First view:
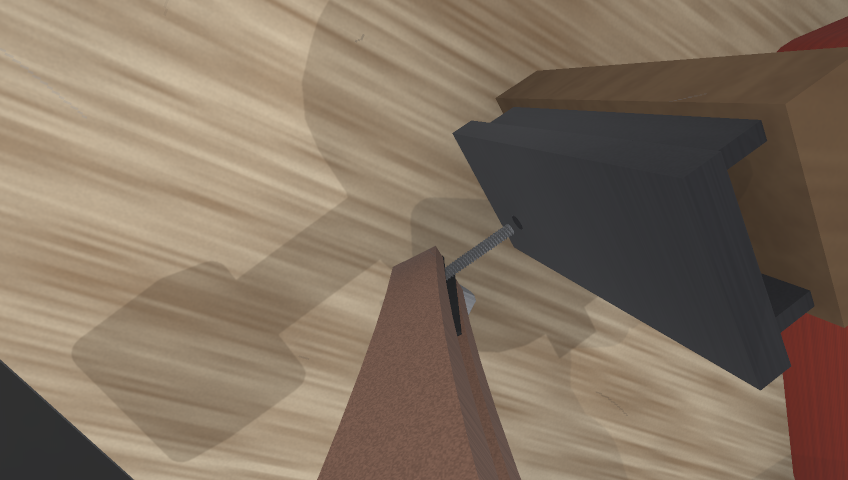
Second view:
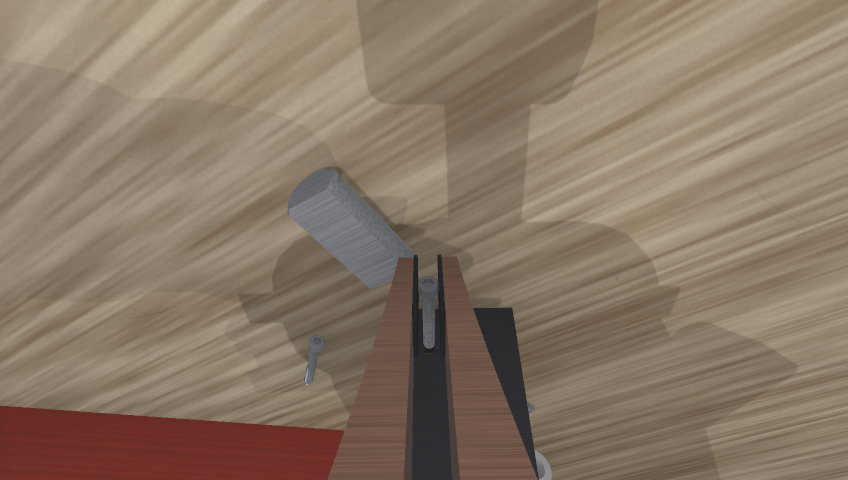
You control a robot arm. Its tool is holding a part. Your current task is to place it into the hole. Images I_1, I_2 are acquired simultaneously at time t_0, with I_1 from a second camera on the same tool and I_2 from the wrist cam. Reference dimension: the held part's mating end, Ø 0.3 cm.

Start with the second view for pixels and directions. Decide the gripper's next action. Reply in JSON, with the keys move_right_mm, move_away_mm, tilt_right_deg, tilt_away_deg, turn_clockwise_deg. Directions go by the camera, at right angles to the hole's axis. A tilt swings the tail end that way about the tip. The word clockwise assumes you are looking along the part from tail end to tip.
{"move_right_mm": 0.0, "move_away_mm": 0.5, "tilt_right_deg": 0, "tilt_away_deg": 0, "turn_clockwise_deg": 0}
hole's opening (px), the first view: [517, 222]
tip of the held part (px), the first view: [510, 228]
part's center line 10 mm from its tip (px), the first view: [475, 252]
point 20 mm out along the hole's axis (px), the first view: [447, 271]
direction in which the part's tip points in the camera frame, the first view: [0.82, -0.56, 0.11]
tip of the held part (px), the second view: [429, 344]
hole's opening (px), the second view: [429, 347]
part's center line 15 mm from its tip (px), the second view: [428, 308]
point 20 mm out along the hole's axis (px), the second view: [428, 299]
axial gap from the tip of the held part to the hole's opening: 0.0022 m
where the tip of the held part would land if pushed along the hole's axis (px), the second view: [429, 348]
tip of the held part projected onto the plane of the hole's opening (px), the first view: [518, 223]
